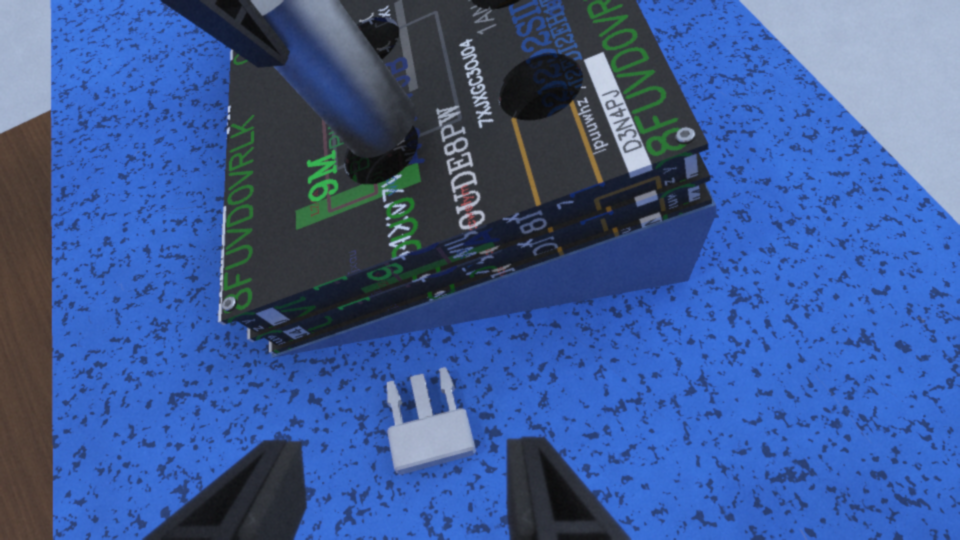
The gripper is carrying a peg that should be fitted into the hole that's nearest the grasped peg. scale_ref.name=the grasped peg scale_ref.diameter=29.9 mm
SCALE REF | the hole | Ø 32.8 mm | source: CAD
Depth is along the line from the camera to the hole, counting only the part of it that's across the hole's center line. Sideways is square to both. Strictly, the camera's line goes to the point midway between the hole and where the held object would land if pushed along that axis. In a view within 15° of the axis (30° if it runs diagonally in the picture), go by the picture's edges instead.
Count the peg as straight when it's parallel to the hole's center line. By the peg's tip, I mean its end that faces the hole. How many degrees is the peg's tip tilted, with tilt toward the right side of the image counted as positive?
3°

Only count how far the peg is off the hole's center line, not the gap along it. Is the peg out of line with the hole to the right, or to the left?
right

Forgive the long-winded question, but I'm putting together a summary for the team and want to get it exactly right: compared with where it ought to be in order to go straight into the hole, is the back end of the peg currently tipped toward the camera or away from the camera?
Away

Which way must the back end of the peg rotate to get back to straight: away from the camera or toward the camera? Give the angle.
Toward the camera, 3°
